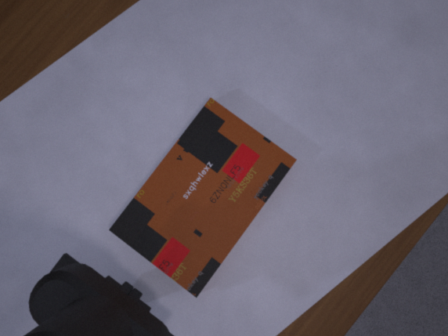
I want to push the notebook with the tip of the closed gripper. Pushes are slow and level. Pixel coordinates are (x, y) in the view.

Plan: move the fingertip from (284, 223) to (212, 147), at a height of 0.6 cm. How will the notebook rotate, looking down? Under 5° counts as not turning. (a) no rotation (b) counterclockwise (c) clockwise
b
